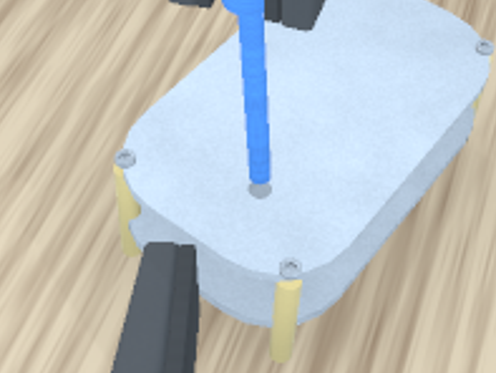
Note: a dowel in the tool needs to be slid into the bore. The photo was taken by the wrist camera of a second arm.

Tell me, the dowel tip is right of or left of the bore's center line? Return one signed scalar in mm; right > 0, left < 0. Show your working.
Leading end at (260, 176), bore at (260, 189)
Gap along the axis ≈ 4.1 mm
Pushed straight in, it lands at (259, 188)
Its miss has a component of 0.7 px left
Scale that way ≈ 5.0 px/mm
Offset = 0.7 / 5.0 = 0.1 mm
Answer: -0.1
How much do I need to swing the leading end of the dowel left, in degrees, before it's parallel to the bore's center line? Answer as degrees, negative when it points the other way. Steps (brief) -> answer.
Leading end at (260, 176)
30 mm back along its center line: (253, 68)
If it were straight, that would be at (268, 72)
The difference has a component of 14.4 px left
At about 5.69 px/mm, that's 14.4 / 5.69 = 2.5 mm
Its upper end leans asin(2.5 / 30) = 5° that way, so its leading end points right
Answer: 5
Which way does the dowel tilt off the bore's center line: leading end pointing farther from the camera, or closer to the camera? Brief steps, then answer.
Leading end at (260, 176)
30 mm back along its center line: (253, 68)
If it were straight, that would be at (268, 72)
The difference has a component of 3.4 px farther from the camera
At about 4.16 px/mm, that's 3.4 / 4.16 = 0.8 mm
Its upper end leans asin(0.8 / 30) = 2° that way, so its leading end points closer to the camera
Answer: closer
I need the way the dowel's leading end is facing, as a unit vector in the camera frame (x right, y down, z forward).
[0.02, 0.70, 0.72]
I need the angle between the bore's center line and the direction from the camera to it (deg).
37°
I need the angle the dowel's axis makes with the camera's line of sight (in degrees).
39°
